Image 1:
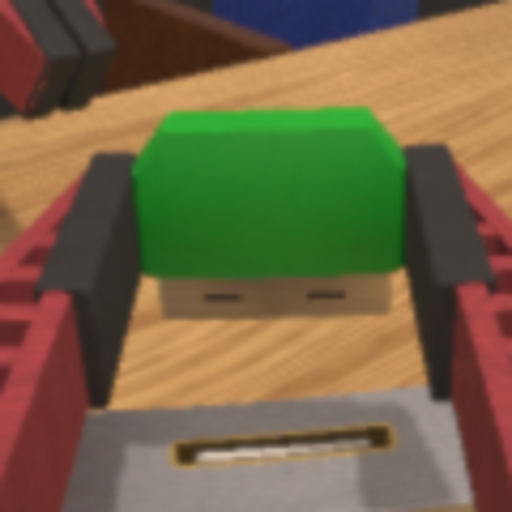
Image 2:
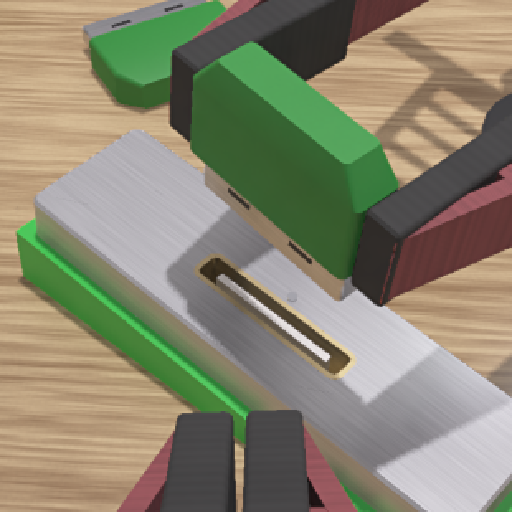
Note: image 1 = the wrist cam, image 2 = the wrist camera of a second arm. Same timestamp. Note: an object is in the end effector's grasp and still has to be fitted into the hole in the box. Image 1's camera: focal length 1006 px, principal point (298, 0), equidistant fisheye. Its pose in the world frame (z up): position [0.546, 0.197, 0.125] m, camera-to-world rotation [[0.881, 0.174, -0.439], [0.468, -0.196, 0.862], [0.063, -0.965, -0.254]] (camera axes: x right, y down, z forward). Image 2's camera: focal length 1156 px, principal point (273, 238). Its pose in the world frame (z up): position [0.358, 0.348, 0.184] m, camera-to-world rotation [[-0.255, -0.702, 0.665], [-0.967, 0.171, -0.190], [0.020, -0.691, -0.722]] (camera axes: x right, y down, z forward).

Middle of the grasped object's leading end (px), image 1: (275, 310)
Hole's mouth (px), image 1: (283, 446)
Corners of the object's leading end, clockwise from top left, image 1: (163, 302), (389, 297), (392, 316), (159, 321)
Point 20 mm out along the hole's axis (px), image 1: (278, 345)
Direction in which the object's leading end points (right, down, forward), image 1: [0.03, 0.96, 0.26]
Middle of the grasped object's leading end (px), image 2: (278, 233)
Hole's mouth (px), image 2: (273, 314)
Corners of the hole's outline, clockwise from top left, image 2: (196, 270), (215, 255), (353, 359), (334, 376)
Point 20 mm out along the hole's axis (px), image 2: (283, 245)
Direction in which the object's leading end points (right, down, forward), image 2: [-0.09, 0.64, 0.76]
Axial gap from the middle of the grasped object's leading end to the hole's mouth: 25 mm
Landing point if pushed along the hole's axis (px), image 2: (265, 321)
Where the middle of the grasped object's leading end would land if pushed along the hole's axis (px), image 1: (282, 438)
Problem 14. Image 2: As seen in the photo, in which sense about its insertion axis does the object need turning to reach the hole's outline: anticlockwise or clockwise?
anticlockwise
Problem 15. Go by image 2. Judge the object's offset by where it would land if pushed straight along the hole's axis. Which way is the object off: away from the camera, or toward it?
toward
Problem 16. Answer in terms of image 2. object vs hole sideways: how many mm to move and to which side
1 mm, right
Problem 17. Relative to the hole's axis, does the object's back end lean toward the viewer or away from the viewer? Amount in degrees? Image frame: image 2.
0°
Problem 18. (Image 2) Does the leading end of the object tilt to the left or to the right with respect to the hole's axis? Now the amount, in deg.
0°
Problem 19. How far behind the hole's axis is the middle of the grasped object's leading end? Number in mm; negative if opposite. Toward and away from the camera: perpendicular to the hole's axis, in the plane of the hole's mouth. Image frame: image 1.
2
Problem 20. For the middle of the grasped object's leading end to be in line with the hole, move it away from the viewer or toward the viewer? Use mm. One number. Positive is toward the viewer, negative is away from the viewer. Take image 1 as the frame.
2
